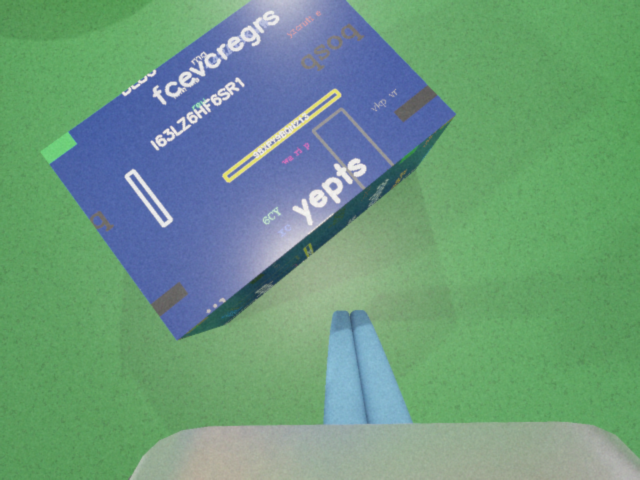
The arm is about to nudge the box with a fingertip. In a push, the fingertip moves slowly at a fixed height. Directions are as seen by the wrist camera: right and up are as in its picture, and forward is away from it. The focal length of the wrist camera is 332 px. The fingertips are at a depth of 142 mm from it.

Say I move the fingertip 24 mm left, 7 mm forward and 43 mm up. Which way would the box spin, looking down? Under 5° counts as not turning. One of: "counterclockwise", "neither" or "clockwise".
neither

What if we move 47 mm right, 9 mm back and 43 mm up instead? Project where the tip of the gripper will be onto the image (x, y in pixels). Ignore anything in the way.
(470, 217)
